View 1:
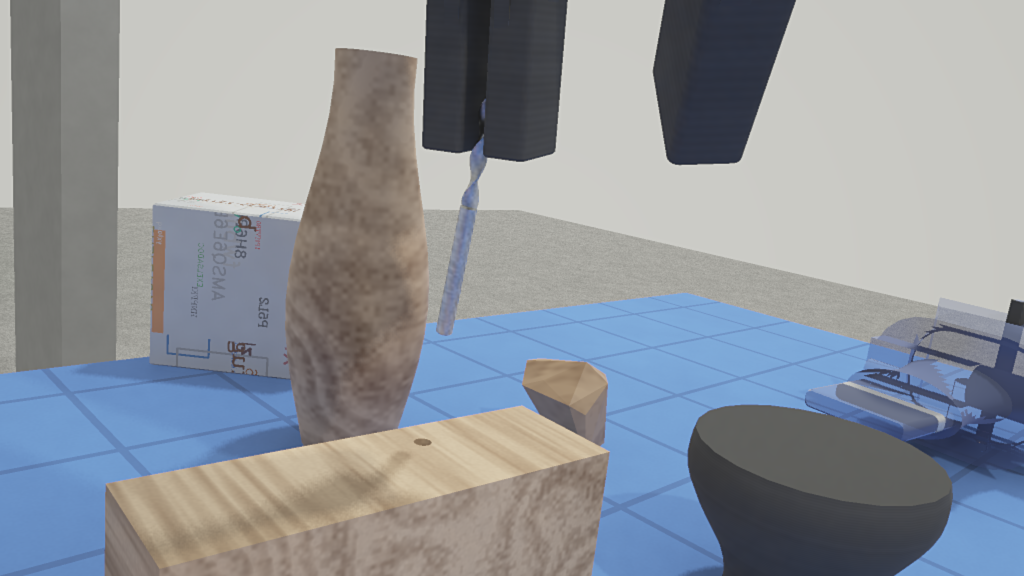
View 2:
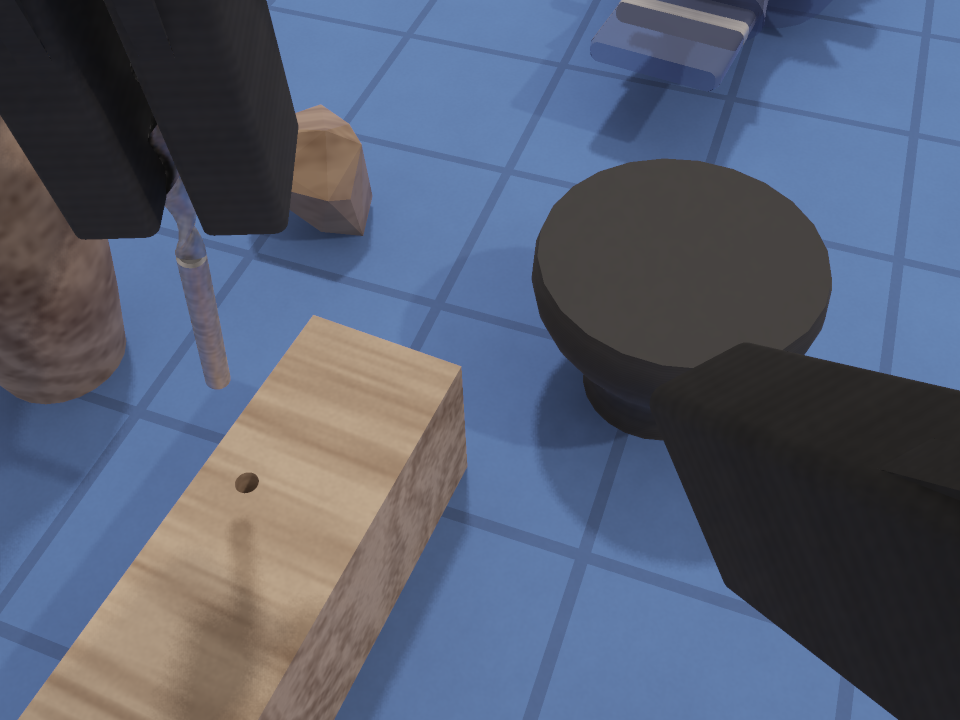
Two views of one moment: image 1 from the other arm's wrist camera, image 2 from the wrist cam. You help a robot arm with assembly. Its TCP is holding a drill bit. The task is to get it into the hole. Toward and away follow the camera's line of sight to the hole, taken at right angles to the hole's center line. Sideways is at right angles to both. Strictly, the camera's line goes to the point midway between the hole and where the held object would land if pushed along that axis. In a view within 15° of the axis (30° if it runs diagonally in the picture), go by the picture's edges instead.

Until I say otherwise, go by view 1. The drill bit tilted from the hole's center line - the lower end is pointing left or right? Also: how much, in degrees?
Left, 5°
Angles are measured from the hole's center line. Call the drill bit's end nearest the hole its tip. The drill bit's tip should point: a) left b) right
b
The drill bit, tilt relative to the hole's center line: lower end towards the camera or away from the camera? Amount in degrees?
Away, 8°
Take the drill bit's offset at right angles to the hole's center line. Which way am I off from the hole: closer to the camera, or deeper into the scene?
Deeper into the scene.
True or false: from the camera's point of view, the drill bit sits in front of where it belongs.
False
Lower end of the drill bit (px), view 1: (443, 332)
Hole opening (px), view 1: (422, 442)
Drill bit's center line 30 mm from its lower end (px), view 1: (474, 180)
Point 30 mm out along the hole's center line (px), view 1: (437, 290)
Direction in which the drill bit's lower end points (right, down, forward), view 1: [-0.21, 0.92, 0.33]
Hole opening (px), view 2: (246, 482)
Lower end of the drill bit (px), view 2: (218, 380)
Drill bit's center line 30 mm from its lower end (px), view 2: (184, 224)
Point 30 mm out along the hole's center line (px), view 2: (190, 356)
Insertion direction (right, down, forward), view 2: [0.02, 0.61, 0.79]
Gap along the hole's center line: 0.0215 m
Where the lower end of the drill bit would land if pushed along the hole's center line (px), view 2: (254, 466)
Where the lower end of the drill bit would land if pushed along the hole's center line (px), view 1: (433, 438)
